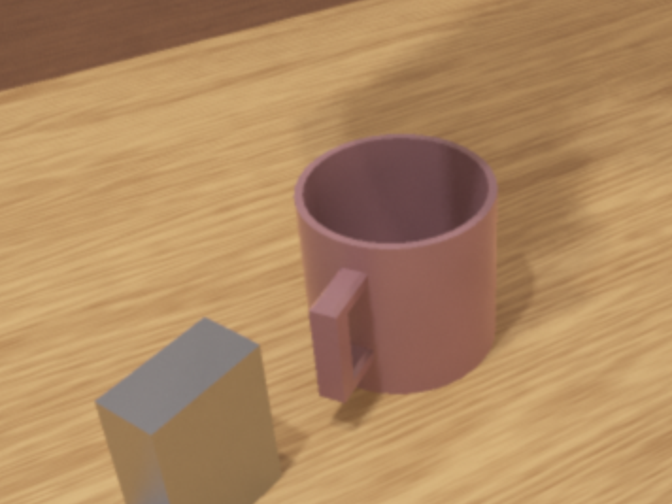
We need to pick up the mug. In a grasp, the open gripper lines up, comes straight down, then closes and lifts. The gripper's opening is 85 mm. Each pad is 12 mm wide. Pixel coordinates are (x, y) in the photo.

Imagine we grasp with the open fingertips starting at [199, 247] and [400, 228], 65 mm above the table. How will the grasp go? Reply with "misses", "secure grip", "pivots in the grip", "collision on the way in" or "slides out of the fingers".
secure grip
